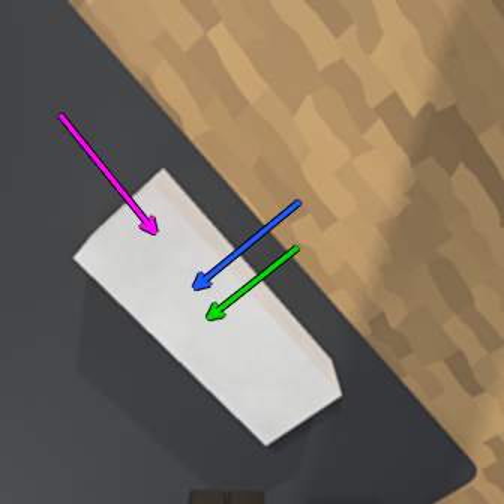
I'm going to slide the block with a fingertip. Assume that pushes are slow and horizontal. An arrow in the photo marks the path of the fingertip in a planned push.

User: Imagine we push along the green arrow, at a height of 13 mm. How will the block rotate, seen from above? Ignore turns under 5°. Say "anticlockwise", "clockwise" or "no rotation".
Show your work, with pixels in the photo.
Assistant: The push goes from (296, 248) to (209, 317).
In the photo, it goes mostly left.
The center of mass is at (217, 315). Projected to the push's height, it's at (218, 310).
The push's line passes through the center of mass.
Pushing left, through the center of mass, slides it with almost no turn.
Answer: no rotation
